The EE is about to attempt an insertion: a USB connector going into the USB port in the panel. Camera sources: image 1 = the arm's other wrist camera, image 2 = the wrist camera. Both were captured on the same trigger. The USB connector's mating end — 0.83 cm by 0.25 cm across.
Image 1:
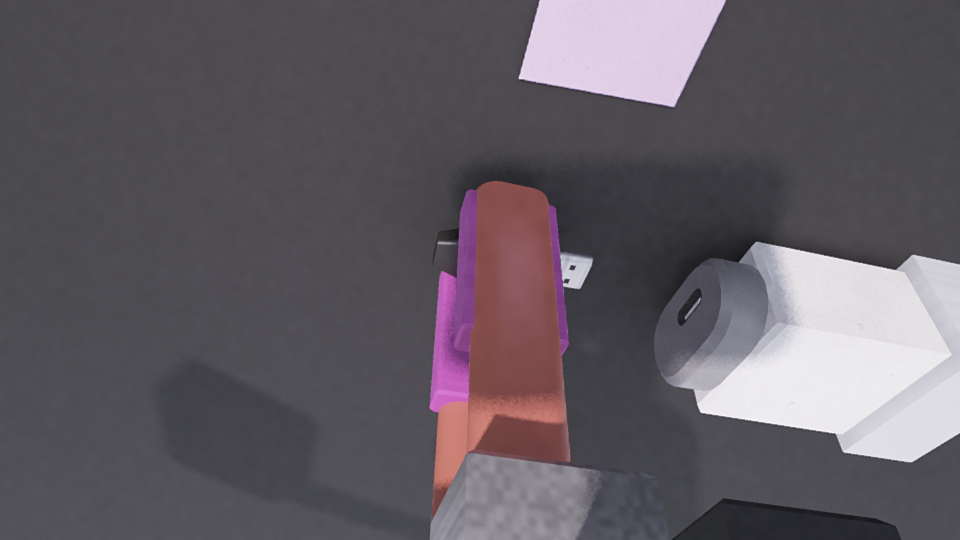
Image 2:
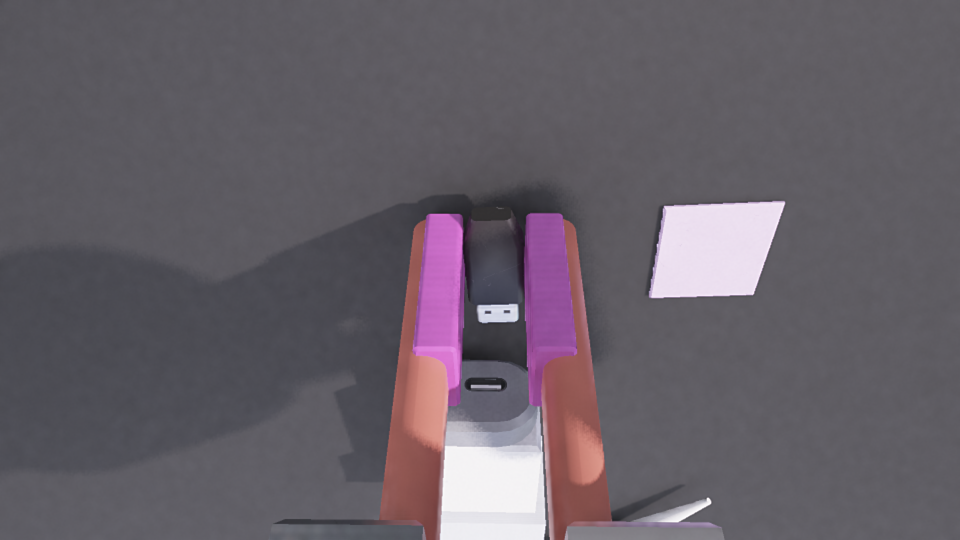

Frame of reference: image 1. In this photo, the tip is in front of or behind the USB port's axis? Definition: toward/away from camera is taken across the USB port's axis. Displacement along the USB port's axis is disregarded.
in front

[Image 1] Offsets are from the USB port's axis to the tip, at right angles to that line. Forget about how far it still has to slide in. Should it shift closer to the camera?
No

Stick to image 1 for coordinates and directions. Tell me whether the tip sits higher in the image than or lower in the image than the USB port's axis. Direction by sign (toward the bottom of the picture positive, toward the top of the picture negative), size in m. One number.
-0.0029

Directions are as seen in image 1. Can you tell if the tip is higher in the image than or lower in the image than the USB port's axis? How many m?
higher, 0.0029 m

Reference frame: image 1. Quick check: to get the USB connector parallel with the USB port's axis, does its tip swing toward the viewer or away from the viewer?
away

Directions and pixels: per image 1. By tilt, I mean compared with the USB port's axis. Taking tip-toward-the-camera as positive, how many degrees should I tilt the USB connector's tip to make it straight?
-2 degrees

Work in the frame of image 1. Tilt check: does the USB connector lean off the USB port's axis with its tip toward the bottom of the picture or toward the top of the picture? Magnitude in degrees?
up, 2 degrees

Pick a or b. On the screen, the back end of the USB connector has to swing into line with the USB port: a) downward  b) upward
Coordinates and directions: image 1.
b
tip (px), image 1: (586, 272)
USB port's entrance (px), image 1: (689, 307)
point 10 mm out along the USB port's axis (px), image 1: (640, 298)
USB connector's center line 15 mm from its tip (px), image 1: (506, 259)
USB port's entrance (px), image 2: (485, 384)
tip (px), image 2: (498, 317)
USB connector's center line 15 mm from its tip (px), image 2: (494, 266)
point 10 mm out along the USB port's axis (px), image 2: (485, 358)
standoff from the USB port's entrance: 0.0216 m
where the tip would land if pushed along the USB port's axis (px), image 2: (497, 378)
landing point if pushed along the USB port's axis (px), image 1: (694, 292)
